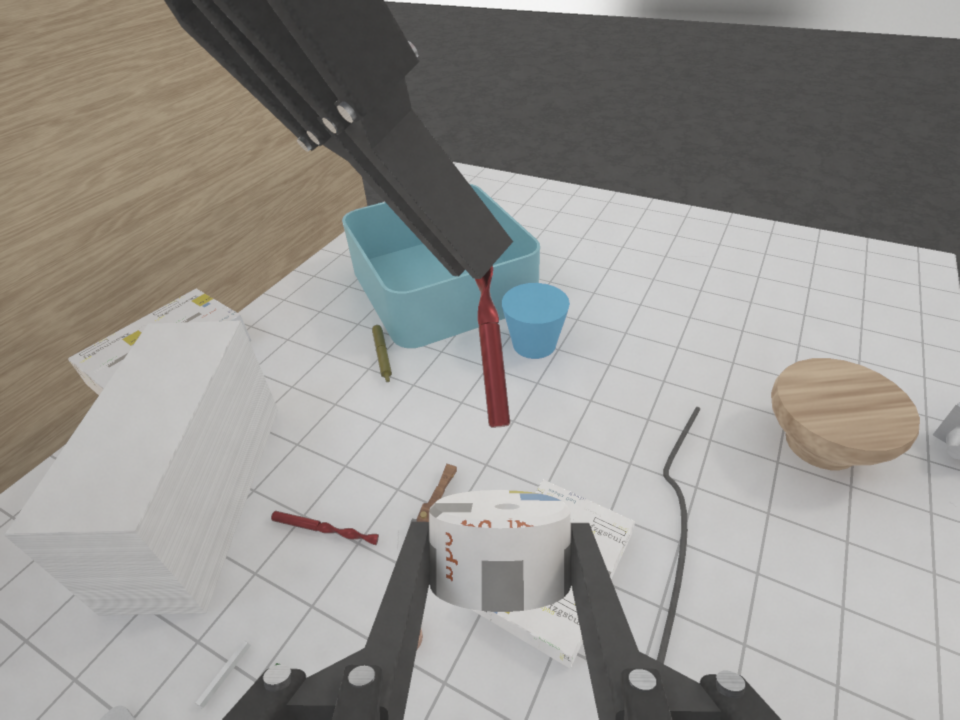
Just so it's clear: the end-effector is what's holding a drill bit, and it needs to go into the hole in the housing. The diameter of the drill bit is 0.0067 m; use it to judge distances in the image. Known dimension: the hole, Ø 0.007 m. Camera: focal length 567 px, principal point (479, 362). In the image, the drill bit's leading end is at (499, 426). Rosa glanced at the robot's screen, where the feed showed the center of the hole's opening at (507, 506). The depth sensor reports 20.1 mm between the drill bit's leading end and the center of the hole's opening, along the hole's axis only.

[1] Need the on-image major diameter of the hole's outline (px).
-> 25 px
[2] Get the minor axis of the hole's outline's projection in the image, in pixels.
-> 6 px
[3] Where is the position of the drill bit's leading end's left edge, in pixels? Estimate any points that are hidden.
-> (490, 427)
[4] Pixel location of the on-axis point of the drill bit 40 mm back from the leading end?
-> (486, 299)
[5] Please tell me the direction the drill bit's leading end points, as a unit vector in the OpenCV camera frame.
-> [0.10, 0.98, -0.19]
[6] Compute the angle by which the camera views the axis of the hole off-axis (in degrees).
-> 77°
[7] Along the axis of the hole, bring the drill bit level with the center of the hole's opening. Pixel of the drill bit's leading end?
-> (500, 494)
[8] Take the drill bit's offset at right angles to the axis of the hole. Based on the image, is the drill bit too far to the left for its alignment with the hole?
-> Yes
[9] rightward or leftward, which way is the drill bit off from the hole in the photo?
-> leftward
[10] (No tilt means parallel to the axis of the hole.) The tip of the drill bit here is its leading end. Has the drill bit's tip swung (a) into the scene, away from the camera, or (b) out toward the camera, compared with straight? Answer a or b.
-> b
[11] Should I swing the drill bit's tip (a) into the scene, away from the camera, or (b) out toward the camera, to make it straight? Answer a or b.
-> a
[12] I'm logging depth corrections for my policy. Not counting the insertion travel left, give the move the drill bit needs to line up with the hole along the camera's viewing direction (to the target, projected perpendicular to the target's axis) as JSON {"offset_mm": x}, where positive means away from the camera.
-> {"offset_mm": -15.5}
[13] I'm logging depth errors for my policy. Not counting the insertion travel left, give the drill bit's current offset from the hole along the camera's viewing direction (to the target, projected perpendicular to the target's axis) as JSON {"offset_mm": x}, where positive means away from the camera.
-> {"offset_mm": 15.5}
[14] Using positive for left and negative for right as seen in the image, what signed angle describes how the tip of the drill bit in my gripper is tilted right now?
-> -6°
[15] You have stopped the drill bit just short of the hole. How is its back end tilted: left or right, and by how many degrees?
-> Left, 6°
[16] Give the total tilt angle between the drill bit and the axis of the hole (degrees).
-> 12°
